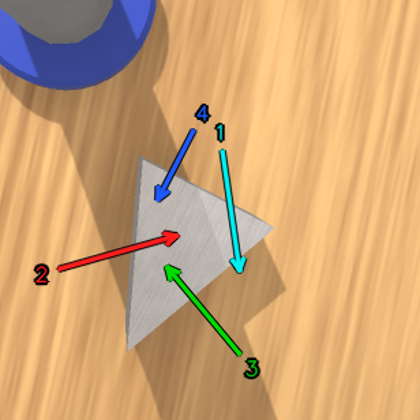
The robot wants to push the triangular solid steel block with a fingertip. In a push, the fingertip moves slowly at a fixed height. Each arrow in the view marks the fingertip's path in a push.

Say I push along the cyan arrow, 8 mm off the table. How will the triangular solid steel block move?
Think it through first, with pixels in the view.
The push goes from [222, 151] to [239, 270].
In the view, it goes mostly down.
The center of mass is at [176, 237]. Projected to the push's height, it's at [174, 233].
The push's line passes right of the center of mass.
Pushing down, right of the center of mass, turns it clockwise.
Answer: It slides, and turns clockwise by about 45° (seen from above).
